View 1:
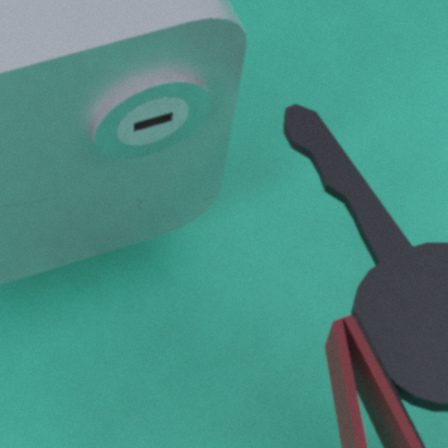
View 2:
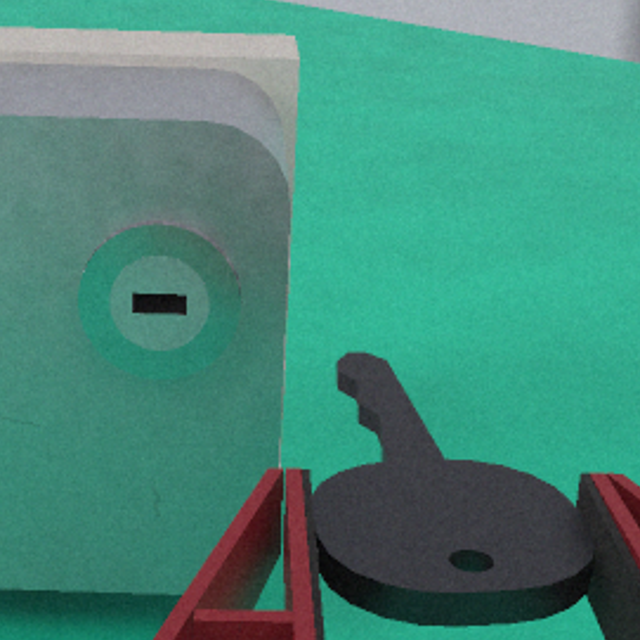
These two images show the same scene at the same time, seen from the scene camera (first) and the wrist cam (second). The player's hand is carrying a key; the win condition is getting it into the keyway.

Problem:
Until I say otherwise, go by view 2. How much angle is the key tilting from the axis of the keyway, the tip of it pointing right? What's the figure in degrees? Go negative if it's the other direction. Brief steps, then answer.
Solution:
Tip at (355, 361)
50 mm back along its center line: (460, 559)
If it were straight, that would be at (393, 561)
The difference has a component of 66.8 px right
At about 10.85 px/mm, that's 66.8 / 10.85 = 6.2 mm
Its rear end leans asin(6.2 / 50) = 7° that way, so its tip points left
Final answer: -7
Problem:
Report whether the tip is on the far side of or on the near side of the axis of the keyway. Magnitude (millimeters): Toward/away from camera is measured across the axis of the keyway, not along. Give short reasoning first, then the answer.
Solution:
View 2: tip at (355, 361), keyway at (159, 303)
View 1: tip at (289, 109), keyway at (153, 121)
Let g be the gap along the axis, d the offset away from view 2's camera, and s the offset to the right in view 2
s ≈ 24.9 mm
In view 2 it looks 2.0 mm out along the axis: 0.34 g + 0.92 d - 0.21 s = 2.0
In view 1 it looks 7.9 mm out along the axis: 0.86 g + 0.49 d + 0.12 s = 7.9
Solving: g = 1.6 mm, d = 7.3 mm
Final answer: far side, 7.3 mm
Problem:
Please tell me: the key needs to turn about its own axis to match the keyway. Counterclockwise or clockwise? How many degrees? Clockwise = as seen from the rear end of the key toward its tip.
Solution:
clockwise, 1 deg
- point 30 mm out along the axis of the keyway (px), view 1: (222, 274)
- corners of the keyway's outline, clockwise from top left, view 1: (133, 122), (173, 111), (172, 120), (133, 131)
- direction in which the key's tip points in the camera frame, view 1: [-0.46, -0.73, 0.51]
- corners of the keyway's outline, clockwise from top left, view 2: (132, 293), (186, 294), (186, 314), (132, 313)
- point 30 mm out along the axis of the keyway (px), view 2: (140, 397)
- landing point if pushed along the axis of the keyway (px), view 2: (354, 356)
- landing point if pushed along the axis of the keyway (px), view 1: (286, 103)
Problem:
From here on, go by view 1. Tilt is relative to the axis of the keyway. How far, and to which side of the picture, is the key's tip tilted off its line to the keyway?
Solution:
7° to the left
